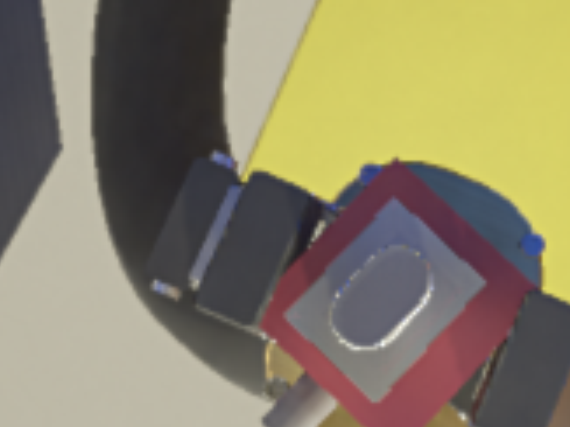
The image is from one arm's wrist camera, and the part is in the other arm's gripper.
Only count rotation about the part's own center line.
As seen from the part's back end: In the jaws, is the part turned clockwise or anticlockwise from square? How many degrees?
20° anticlockwise

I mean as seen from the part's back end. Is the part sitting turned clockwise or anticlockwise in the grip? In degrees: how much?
20° anticlockwise

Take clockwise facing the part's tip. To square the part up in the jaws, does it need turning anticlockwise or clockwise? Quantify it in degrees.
20° anticlockwise

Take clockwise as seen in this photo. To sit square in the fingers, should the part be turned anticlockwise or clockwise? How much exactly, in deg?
20° anticlockwise
